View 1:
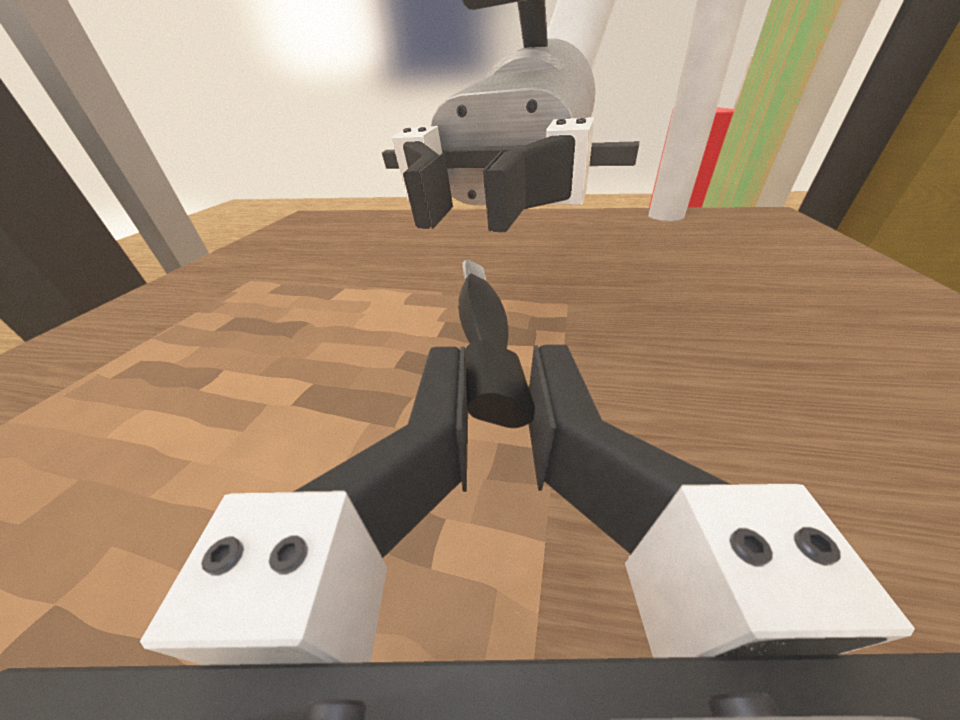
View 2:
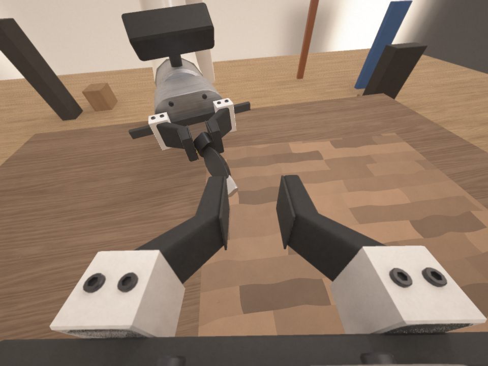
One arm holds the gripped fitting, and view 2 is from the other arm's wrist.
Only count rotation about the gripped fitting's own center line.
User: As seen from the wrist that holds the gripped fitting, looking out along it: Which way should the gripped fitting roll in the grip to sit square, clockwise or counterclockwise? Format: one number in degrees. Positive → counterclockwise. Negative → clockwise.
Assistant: +31
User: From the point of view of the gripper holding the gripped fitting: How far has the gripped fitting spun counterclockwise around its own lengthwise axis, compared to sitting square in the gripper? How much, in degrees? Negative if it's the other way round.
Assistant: -31
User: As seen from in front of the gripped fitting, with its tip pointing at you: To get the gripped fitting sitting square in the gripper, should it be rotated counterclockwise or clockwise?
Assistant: Clockwise
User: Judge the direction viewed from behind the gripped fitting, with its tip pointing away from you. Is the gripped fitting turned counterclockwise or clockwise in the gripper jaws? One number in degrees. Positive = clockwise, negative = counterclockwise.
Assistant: +31
